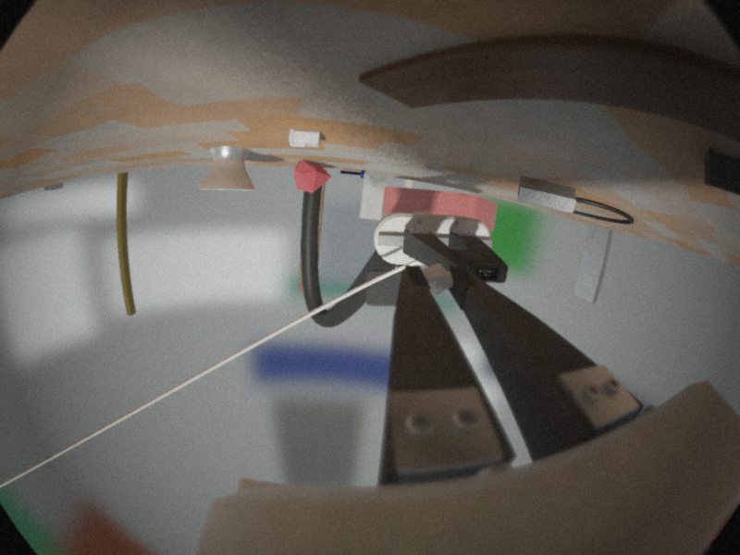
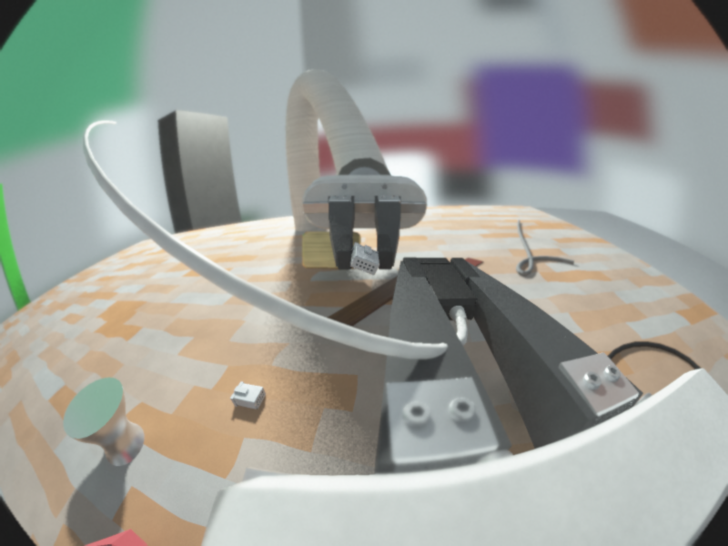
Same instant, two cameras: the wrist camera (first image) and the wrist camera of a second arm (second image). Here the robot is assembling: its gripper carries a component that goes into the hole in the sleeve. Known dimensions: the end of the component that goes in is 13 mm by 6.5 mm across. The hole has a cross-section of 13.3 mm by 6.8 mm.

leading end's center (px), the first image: [429, 272]
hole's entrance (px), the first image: [487, 274]
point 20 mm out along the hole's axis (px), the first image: [504, 286]
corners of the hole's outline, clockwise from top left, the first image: [477, 267], [499, 268], [497, 280], [475, 280]
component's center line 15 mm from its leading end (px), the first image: [436, 283]
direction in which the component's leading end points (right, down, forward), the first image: [-0.02, -0.34, 0.94]
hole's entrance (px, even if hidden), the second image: [430, 266]
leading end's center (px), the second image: [365, 265]
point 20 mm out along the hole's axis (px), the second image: [422, 252]
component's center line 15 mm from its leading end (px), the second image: [364, 253]
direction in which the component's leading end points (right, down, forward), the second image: [0.00, 0.45, -0.89]
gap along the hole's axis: 0.4 mm
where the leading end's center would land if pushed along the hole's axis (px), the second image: [365, 266]
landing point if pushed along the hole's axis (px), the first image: [429, 272]
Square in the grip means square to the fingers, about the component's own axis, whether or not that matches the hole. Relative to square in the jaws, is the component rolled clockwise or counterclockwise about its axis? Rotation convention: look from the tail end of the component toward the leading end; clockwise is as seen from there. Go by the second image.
counterclockwise
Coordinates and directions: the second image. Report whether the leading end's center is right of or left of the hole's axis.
left
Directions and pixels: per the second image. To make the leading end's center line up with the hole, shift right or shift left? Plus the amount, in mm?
right, 30.9 mm
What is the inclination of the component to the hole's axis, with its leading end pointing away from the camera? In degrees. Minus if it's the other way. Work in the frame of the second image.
3
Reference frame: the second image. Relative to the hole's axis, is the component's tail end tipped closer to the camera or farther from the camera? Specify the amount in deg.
closer, 3 degrees
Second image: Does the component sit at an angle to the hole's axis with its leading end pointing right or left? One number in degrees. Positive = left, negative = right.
1
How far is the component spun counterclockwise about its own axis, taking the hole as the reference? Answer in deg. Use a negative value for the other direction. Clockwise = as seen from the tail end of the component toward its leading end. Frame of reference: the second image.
23
